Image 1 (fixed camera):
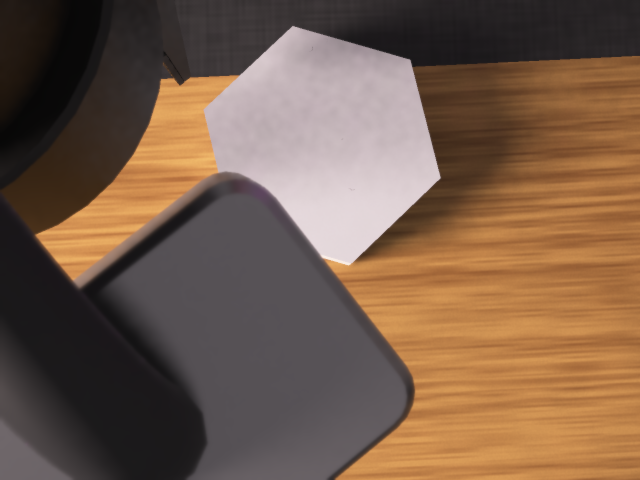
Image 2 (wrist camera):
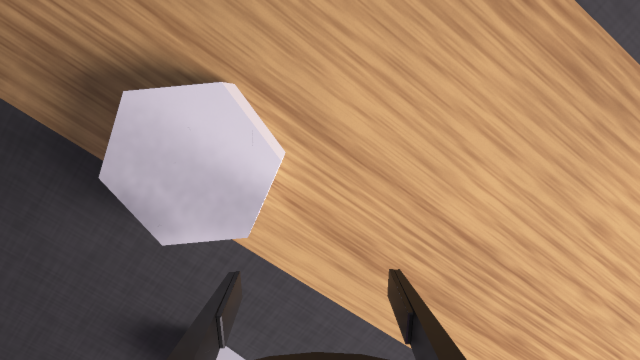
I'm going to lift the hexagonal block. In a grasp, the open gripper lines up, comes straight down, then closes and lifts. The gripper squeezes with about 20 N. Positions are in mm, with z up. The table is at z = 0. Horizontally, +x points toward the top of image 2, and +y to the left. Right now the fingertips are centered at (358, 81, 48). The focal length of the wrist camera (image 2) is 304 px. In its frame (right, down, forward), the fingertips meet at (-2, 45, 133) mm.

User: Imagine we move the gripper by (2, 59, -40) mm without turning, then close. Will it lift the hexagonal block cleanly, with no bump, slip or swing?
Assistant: No.

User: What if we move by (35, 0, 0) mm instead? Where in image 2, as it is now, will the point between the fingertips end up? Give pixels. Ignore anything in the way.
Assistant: (314, 207)

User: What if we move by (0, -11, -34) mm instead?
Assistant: (335, 245)

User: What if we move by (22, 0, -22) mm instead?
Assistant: (314, 217)

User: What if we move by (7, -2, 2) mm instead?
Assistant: (319, 272)
